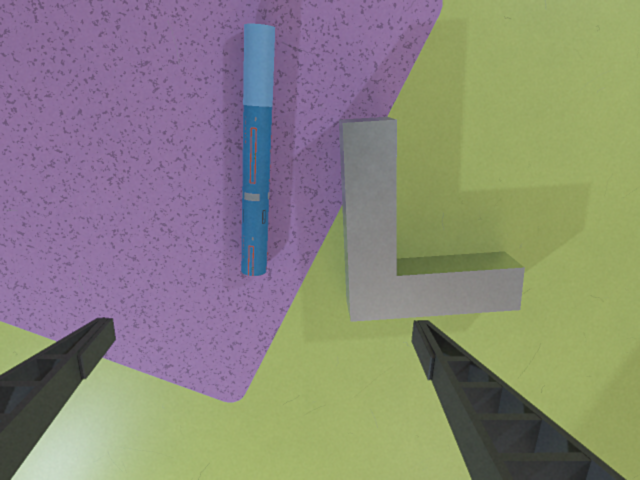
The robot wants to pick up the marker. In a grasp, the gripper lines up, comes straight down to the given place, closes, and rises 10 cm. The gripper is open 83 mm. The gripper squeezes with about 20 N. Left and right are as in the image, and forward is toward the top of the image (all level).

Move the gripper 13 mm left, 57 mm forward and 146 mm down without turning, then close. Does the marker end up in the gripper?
Yes.
